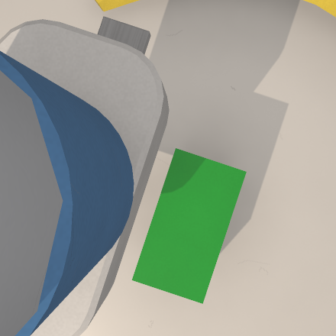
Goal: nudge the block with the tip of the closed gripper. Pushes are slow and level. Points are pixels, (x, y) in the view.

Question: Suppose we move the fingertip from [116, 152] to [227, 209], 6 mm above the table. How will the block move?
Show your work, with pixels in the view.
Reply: In the view, it goes mostly right.
The center of mass is at [189, 219]. Projected to the push's height, it's at [189, 214].
The push's line passes above the center of mass.
Pushing right, above the center of mass, turns it clockwise.
Answer: It slides, and turns clockwise by about 40° (seen from above).
